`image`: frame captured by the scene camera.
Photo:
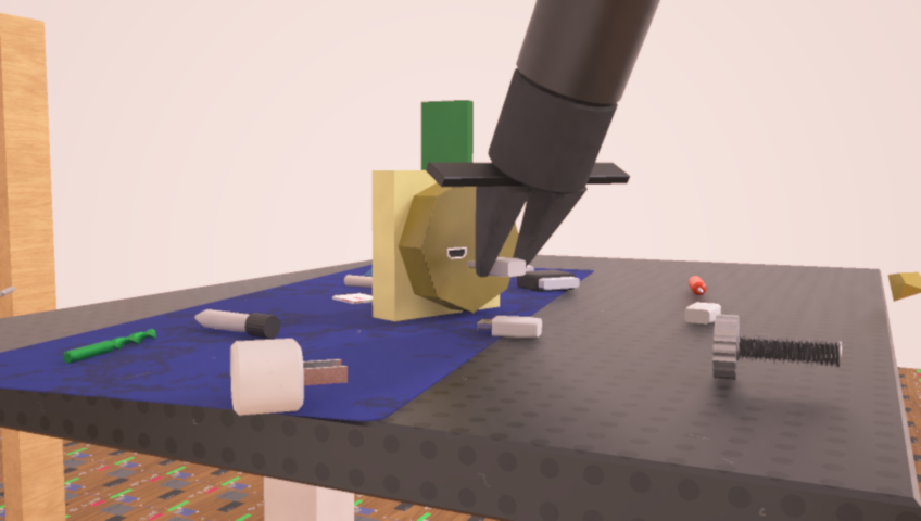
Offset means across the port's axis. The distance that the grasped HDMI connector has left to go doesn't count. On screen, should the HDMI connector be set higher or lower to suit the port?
higher
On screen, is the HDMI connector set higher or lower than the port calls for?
lower
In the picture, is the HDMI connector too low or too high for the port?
It's too low in the picture.
